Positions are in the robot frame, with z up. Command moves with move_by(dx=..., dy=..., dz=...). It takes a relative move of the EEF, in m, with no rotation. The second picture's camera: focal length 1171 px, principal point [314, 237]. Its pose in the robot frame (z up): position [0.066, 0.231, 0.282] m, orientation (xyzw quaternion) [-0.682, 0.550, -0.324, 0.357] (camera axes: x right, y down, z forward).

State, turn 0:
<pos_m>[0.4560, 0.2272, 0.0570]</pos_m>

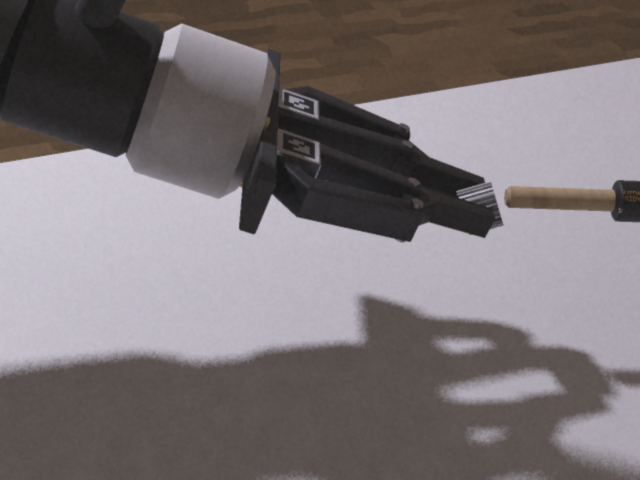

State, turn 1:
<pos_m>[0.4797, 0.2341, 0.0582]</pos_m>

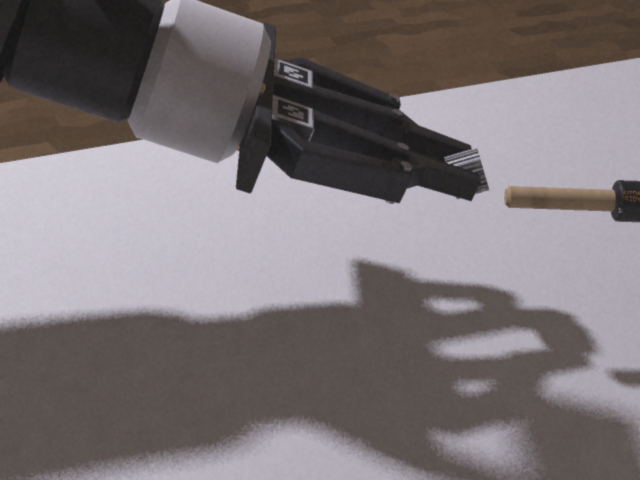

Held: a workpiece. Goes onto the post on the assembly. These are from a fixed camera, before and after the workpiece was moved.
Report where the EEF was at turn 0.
[0.4560, 0.2272, 0.0570]
